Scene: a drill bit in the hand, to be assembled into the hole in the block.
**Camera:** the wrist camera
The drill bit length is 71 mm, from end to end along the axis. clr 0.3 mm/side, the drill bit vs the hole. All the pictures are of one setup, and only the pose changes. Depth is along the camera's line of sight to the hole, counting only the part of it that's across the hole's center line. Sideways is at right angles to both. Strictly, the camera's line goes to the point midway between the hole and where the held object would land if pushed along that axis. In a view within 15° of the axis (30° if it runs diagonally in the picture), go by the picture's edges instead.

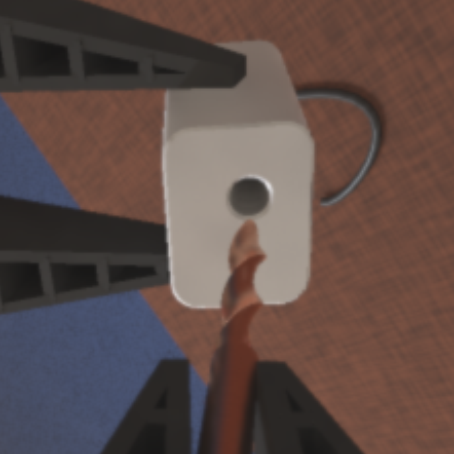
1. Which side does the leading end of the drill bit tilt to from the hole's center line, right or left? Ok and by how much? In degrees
right, 6.4°
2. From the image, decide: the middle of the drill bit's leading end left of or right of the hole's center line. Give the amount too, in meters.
left, 0.0009 m

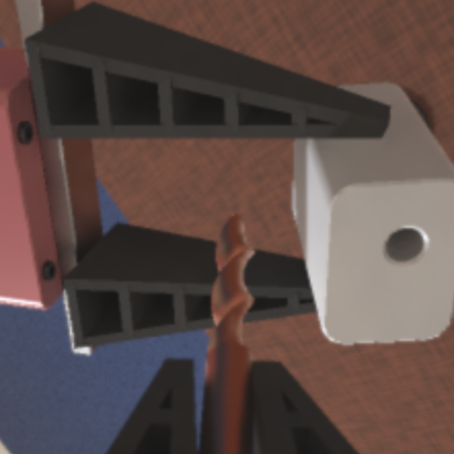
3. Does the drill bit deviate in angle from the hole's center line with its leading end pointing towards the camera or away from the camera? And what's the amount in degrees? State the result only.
away, 1.5°
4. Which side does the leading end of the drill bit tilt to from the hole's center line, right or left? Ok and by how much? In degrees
right, 3.7°
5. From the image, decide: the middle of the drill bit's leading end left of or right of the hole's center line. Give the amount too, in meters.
left, 0.0273 m

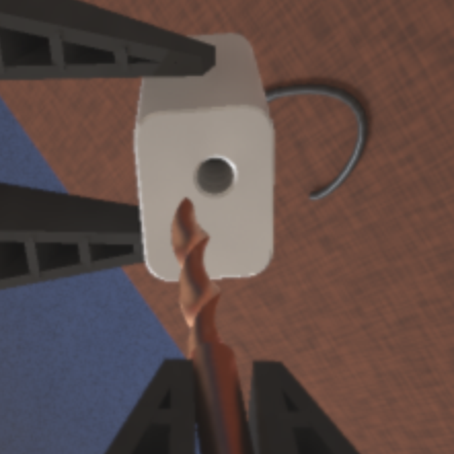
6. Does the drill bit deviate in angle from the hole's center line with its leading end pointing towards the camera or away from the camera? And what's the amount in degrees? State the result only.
towards, 5.7°
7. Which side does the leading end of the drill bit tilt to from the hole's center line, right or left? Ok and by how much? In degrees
left, 4.2°
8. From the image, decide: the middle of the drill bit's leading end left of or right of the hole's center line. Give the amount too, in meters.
left, 0.0054 m

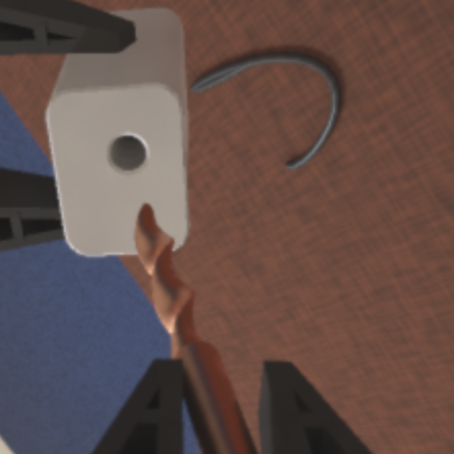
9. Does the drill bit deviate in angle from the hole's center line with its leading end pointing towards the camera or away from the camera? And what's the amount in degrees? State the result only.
towards, 0.9°
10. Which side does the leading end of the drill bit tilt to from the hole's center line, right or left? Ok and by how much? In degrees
left, 11.7°
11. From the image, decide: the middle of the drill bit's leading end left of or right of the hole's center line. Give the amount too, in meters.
right, 0.0046 m

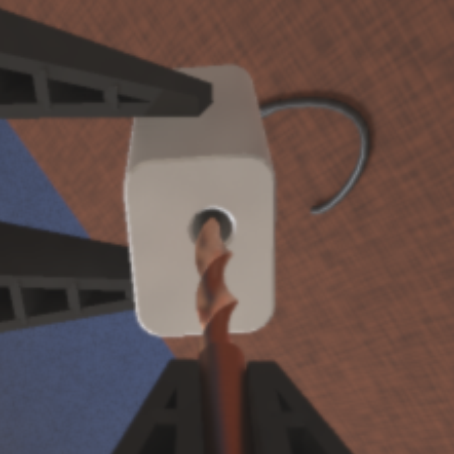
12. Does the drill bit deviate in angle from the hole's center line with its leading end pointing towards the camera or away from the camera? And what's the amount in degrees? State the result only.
0.0°
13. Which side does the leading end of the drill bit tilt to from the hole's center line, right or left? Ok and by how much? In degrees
0.0°
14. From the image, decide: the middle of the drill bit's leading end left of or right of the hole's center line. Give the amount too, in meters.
0.0000 m

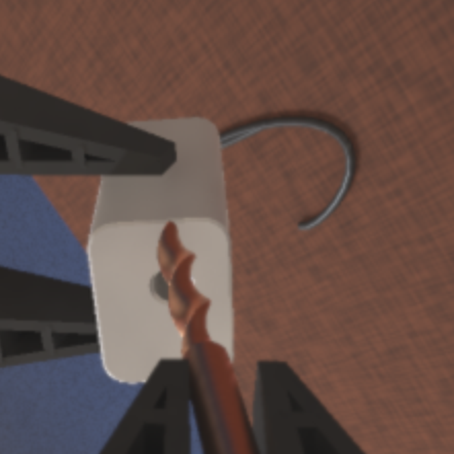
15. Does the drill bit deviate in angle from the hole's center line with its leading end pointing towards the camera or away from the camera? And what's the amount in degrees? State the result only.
away, 0.7°
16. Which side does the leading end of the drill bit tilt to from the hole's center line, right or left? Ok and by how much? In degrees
left, 7.2°
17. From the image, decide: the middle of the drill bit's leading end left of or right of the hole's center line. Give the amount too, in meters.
left, 0.0003 m

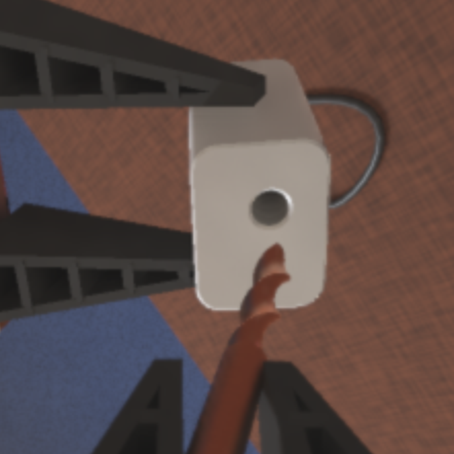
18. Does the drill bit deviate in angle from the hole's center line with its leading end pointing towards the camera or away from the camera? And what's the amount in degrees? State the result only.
away, 8.6°
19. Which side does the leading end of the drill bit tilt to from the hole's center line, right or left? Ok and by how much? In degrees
right, 9.9°
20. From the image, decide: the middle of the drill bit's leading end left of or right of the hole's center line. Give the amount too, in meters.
left, 0.0007 m

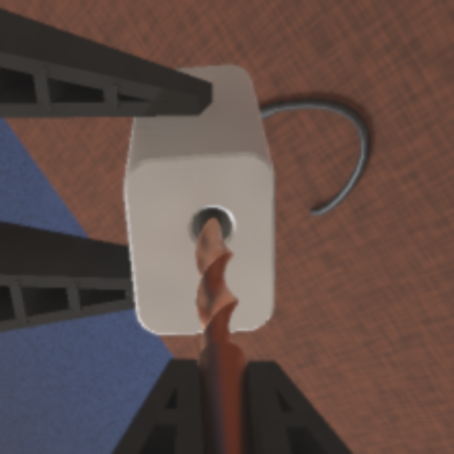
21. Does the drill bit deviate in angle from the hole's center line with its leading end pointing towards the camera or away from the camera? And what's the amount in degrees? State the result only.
towards, 0.2°
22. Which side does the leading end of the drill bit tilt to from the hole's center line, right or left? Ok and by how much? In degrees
right, 0.2°
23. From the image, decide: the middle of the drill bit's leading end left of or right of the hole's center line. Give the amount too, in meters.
right, 0.0002 m
